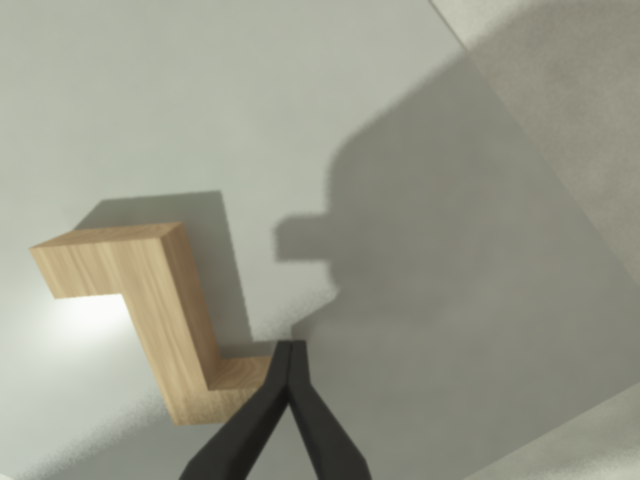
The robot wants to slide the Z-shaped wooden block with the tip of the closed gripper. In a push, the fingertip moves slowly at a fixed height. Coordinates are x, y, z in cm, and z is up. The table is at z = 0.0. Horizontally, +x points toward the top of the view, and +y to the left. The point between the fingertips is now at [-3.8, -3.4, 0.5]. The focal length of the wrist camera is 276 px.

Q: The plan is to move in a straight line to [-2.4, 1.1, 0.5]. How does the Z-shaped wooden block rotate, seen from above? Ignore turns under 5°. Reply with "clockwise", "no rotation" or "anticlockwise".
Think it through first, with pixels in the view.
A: The push goes from [292, 352] to [158, 319].
In the view, it goes mostly left.
The center of mass is at [178, 331]. Projected to the push's height, it's at [181, 327].
The push's line passes through the center of mass.
Pushing left, through the center of mass, slides it with almost no turn.
Answer: no rotation

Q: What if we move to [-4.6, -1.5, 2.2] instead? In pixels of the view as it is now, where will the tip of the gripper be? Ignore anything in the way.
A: [226, 412]

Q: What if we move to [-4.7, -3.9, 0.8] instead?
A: [304, 377]

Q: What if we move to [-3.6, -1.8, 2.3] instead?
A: [233, 390]
